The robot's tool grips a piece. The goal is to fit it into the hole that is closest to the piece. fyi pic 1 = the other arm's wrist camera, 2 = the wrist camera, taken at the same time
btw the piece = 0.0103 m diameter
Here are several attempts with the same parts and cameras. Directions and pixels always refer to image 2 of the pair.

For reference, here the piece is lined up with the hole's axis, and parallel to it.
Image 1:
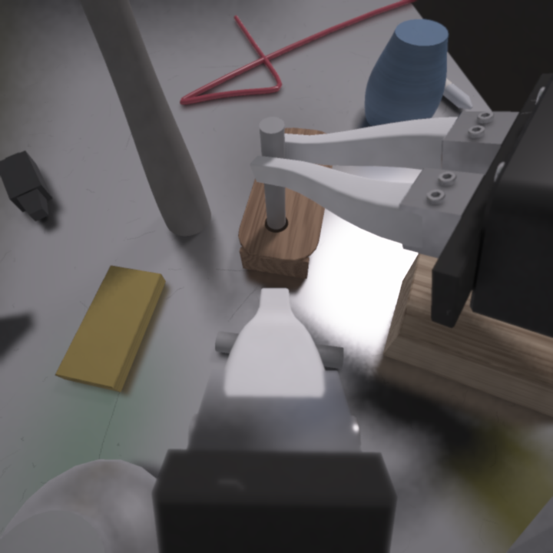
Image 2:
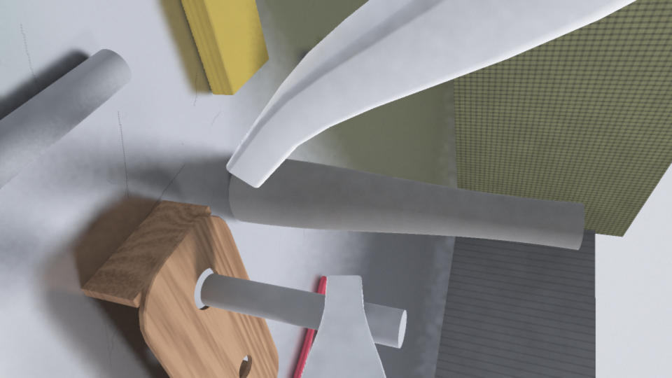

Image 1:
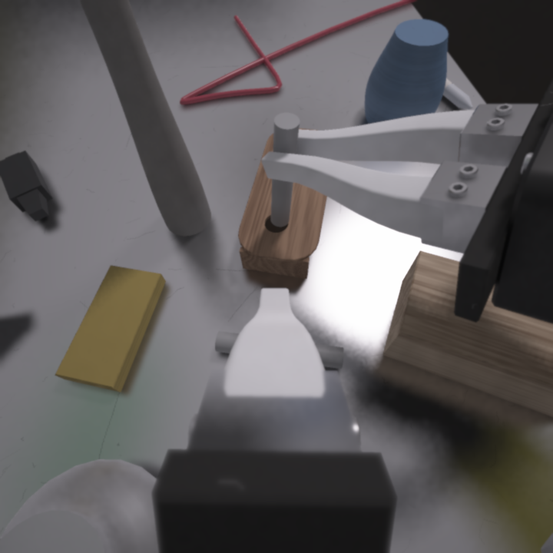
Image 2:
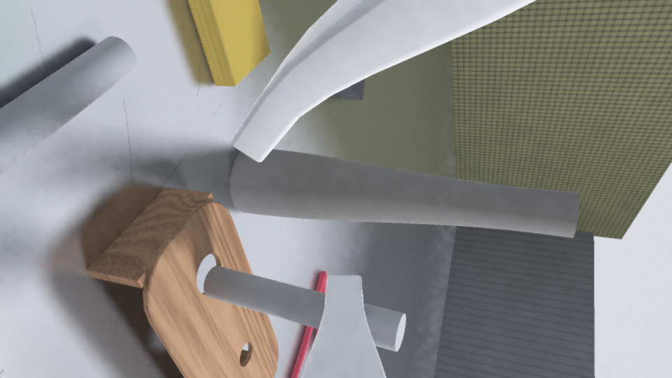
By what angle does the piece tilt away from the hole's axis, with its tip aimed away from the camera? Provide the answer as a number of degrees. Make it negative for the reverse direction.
2

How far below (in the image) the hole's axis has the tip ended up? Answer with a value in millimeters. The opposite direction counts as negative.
2
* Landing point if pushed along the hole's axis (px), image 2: (207, 280)

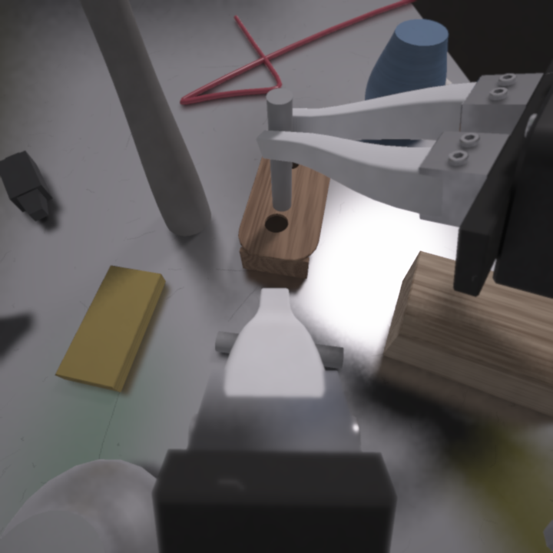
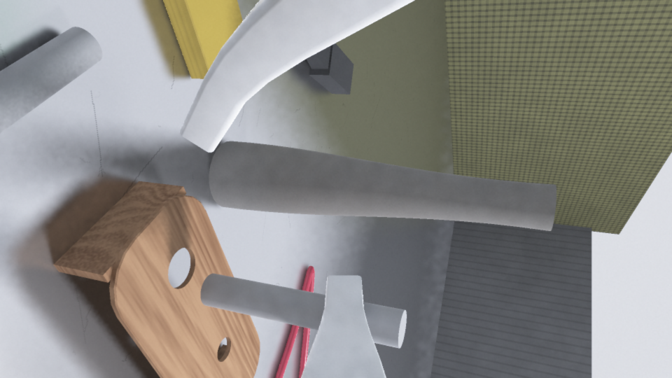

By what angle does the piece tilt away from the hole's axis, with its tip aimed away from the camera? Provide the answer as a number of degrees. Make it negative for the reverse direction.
0

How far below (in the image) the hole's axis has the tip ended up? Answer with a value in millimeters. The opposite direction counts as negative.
5
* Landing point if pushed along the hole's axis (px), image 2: (183, 283)
